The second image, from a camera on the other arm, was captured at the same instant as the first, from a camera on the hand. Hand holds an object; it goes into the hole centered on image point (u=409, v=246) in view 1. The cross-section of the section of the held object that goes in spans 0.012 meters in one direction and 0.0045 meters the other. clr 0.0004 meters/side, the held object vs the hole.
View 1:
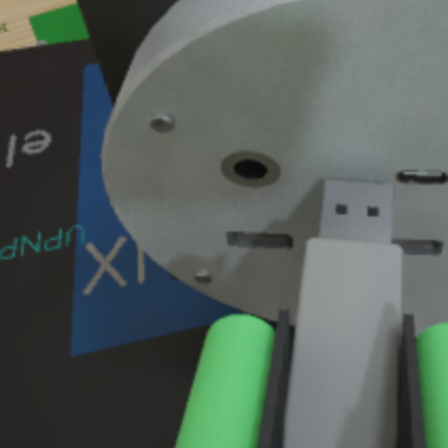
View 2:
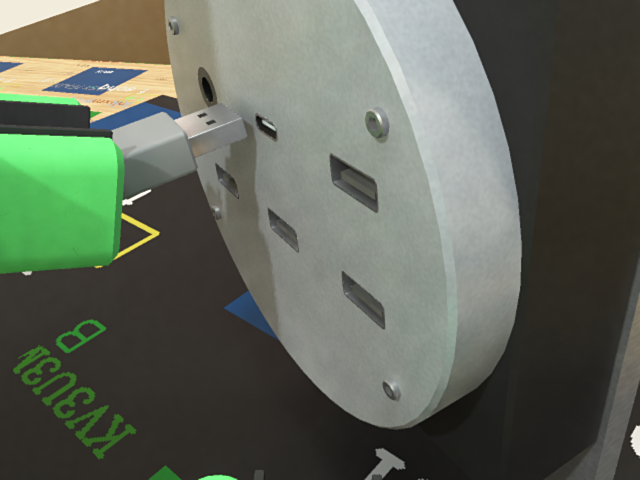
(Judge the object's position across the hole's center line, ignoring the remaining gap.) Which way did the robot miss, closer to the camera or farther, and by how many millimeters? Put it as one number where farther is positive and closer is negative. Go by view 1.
-23.7 mm
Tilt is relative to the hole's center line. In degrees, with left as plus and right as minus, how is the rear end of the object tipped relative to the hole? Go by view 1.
+3°
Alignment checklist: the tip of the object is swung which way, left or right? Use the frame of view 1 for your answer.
right
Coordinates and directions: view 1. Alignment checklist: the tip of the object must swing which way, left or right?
left
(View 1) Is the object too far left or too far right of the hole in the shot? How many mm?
Left, 9.4 mm
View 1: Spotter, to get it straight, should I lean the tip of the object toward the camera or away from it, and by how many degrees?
Away from the camera, 5°
